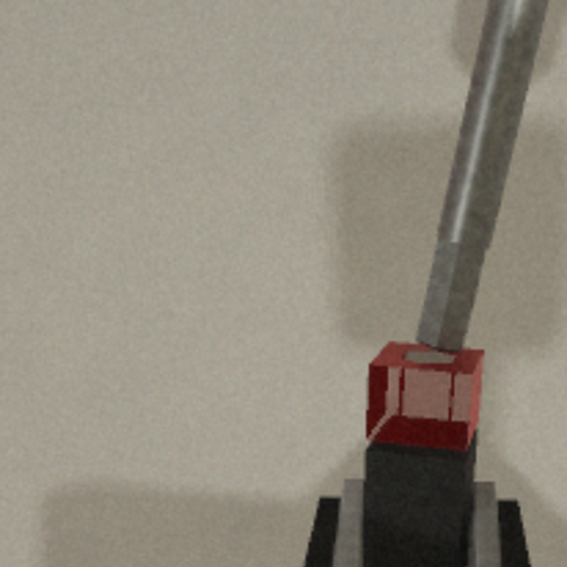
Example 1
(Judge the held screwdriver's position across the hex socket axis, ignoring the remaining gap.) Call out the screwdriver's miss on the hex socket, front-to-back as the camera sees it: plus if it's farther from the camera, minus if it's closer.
+2.9 mm

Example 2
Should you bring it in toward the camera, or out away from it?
In toward the camera

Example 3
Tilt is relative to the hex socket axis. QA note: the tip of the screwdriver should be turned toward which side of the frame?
Right

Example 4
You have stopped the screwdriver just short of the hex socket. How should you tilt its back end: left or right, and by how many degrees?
Left, 9°

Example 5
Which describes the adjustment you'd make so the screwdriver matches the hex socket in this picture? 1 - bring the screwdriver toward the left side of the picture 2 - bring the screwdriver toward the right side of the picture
1

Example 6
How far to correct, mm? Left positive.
0.9 mm

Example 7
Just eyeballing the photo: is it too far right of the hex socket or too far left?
It's too far right.
